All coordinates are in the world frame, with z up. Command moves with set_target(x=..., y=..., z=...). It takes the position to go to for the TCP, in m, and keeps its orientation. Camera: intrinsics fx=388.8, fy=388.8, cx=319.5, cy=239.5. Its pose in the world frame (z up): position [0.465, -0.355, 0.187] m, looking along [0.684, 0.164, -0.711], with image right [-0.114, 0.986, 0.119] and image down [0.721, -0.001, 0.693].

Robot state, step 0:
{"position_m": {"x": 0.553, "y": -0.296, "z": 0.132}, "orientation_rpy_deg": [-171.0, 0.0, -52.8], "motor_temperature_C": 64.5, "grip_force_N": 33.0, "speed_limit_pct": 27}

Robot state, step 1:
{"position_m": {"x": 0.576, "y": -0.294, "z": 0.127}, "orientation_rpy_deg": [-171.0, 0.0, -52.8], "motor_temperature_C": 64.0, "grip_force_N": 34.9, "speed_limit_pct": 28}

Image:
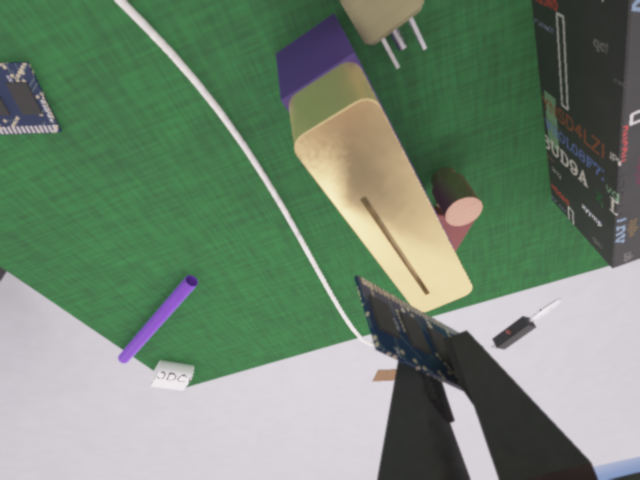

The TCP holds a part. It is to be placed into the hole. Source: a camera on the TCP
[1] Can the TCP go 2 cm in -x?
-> set_target(x=0.556, y=-0.294, z=0.127)

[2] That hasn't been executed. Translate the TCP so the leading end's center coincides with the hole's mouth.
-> set_target(x=0.569, y=-0.298, z=0.101)

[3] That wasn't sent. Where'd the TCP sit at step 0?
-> {"x": 0.553, "y": -0.296, "z": 0.132}
